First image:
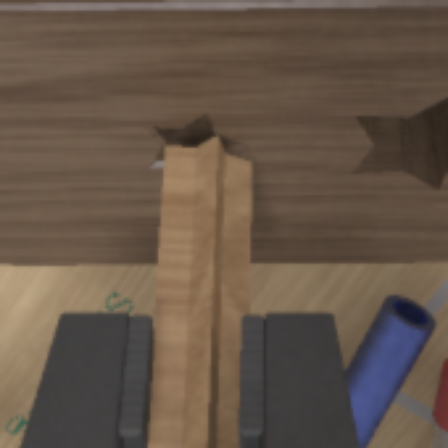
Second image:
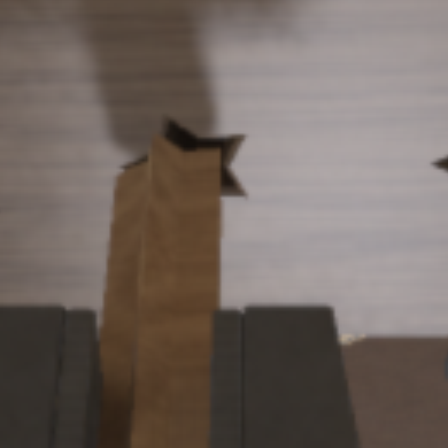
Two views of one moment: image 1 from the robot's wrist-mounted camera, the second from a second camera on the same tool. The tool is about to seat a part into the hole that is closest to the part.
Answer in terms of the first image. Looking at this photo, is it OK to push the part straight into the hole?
No. Move the part 1.5 mm to the left. Then push it straight in.
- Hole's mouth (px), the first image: x=193, y=147
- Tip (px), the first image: x=205, y=162
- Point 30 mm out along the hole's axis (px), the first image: x=182, y=367
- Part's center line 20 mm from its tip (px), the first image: x=199, y=305
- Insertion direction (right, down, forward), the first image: [0.00, -0.79, 0.61]
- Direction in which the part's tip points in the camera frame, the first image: [0.00, -0.79, 0.61]
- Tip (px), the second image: x=174, y=175
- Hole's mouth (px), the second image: x=190, y=166
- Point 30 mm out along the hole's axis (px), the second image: x=179, y=400
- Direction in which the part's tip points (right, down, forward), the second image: [0.00, -0.62, 0.79]
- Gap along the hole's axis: 1.9 mm
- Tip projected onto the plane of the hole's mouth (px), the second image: x=175, y=162
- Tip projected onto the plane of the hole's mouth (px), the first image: x=205, y=149
